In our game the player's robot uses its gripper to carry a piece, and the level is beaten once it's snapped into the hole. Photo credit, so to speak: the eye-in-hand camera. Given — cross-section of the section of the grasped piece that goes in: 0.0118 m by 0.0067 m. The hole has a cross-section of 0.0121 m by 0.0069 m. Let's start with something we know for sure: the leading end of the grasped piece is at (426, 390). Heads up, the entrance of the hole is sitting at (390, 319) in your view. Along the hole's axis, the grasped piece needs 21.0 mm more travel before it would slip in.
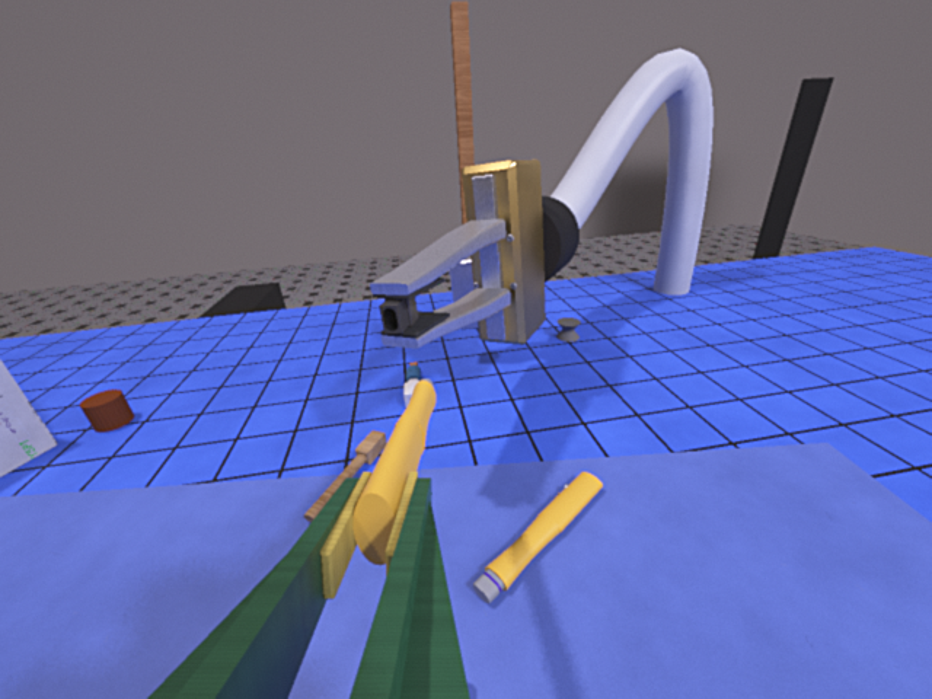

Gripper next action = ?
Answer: Swing the piece's back end 9° left and 15° down in the image, pivoting on its tip. Move the piece 22.5 mm left and 25.1 mm up in the image. Then push it straight in.
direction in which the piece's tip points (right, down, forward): [0.00, -0.17, 0.99]
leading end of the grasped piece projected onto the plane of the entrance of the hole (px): (437, 369)
